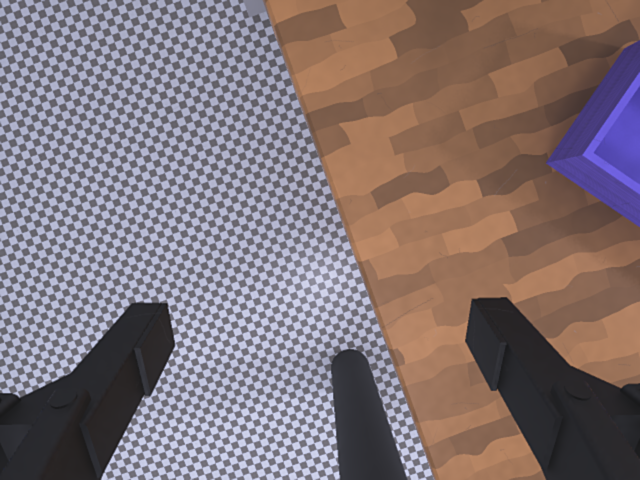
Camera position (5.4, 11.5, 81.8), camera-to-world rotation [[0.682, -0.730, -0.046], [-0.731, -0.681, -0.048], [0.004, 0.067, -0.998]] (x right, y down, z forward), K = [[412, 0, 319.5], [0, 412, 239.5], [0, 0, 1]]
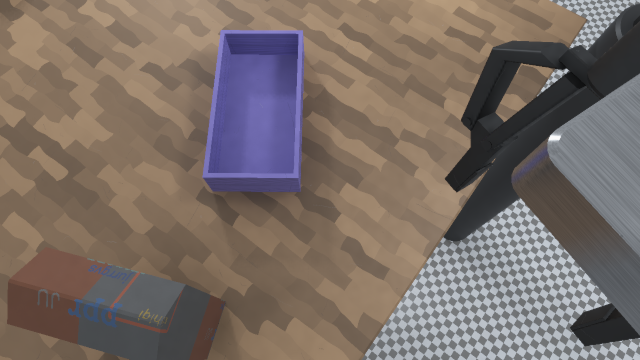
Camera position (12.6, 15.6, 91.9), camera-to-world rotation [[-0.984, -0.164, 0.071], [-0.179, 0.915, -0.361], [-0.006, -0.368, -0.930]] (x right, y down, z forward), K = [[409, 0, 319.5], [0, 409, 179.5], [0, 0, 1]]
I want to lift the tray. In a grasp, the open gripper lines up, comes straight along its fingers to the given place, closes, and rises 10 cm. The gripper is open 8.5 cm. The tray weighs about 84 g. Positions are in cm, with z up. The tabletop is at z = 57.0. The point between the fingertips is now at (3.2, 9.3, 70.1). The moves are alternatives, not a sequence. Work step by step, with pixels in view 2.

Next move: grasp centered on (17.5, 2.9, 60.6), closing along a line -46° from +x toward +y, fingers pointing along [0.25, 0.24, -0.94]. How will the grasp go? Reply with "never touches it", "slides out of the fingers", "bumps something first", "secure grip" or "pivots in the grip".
Open fingertips: (265, 131) and (320, 210)
Their height above the table: 3.6 cm
Way in: clear.
The fingers overlap it by 0.1 cm from their tips.
They meet a corner or a slope.
That's too steep for friction to hold.
Answer: slides out of the fingers

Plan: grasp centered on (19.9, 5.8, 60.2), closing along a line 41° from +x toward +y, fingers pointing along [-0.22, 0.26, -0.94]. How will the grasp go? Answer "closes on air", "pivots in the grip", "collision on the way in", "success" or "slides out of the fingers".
Open fingertips: (209, 223) and (301, 173)
Their height above the table: 3.2 cm
Way in: a finger hits the tray at (298, 163).
Answer: collision on the way in
